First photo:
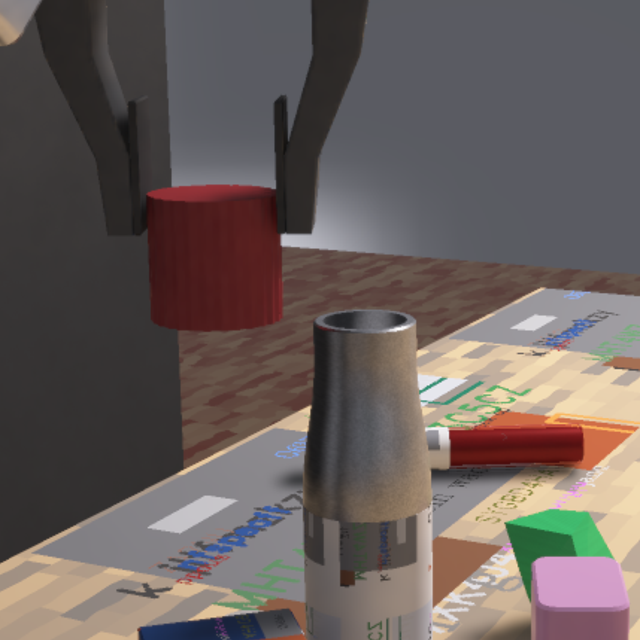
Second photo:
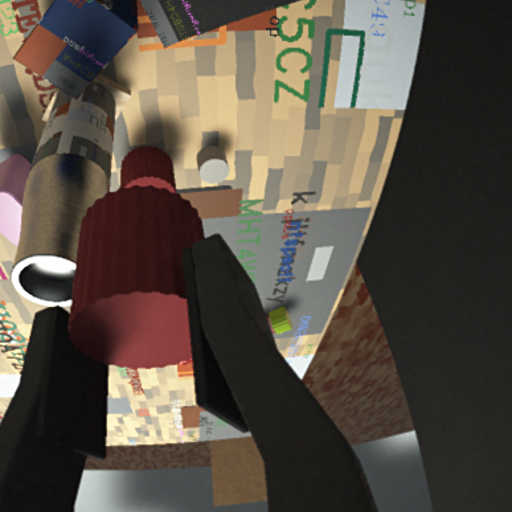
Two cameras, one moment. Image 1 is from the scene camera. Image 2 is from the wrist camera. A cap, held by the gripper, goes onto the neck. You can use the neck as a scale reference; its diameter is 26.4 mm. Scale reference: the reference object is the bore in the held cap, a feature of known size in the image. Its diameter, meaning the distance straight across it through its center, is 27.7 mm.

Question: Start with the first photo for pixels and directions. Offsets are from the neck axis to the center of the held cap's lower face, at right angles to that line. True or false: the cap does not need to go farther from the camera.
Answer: False
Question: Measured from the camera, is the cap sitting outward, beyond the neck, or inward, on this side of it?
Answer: Inward
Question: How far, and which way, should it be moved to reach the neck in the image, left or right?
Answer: 37.1 mm right
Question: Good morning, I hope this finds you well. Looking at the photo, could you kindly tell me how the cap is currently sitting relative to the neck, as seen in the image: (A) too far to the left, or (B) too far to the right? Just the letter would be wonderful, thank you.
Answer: A
